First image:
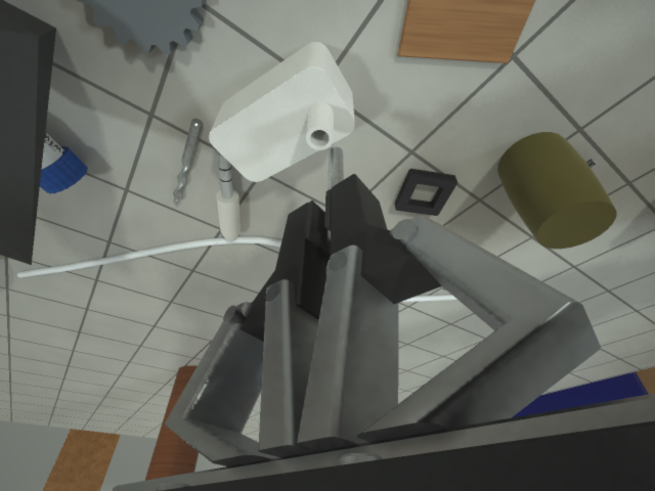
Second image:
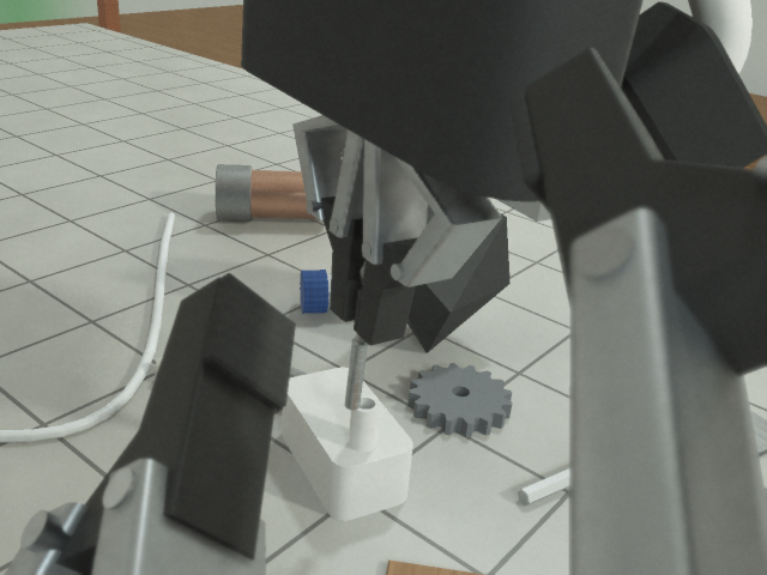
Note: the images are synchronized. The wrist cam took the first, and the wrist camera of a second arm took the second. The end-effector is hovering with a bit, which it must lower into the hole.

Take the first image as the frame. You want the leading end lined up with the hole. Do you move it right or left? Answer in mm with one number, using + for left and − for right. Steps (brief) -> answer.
Leading end at x=335, y=152, hole at x=319, y=138
Gap along the axis ≈ 2.3 mm
Pushed straight in, it lands at x=335, y=148
Its miss has a component of 16.3 px right
Scale that way ≈ 2.73 px/mm
Offset = 16.3 / 2.73 = 6.0 mm
Answer: 6.0

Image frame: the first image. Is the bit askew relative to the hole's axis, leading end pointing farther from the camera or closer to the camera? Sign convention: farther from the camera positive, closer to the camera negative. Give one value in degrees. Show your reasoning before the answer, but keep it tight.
If it were straight, the bit would be seen about 34° from end-on
It's seen about 32° from end-on
Its back end leans 34 - 32 = 2° closer to the camera, so its leading end points farther from the camera
Answer: 2

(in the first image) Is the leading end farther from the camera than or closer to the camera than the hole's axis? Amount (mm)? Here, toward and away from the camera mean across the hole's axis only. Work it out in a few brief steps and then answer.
The first image: leading end at x=335, y=152, hole at x=319, y=138
The second image: leading end at x=351, y=406, hole at x=365, y=403
Let g be the gap along the axis, d the offset away from the first image's camera, and s the offset to the right in the first image
s ≈ 6.0 mm
In the first image it looks 4.5 mm out along the axis: 0.54 g + 0.84 d - 0.04 s = 4.5
In the second image it looks -1.4 mm out along the axis: 0.81 g + 0.04 d - 0.58 s = -1.4
Solving: g = 2.4 mm, d = 4.1 mm
Answer: Farther, 4.1 mm

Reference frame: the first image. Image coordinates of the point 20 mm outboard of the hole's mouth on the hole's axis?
x=318, y=173

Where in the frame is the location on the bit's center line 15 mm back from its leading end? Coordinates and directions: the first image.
x=335, y=176

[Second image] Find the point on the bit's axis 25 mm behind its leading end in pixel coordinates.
x=359, y=343

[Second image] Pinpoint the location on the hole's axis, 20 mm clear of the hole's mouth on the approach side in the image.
x=369, y=354

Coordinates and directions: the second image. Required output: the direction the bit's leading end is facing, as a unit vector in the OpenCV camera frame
[-0.12, 0.88, 0.46]

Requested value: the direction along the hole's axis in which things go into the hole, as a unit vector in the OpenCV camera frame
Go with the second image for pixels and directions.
[-0.07, 0.88, 0.47]

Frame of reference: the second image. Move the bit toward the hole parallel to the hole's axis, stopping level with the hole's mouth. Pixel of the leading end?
x=351, y=412
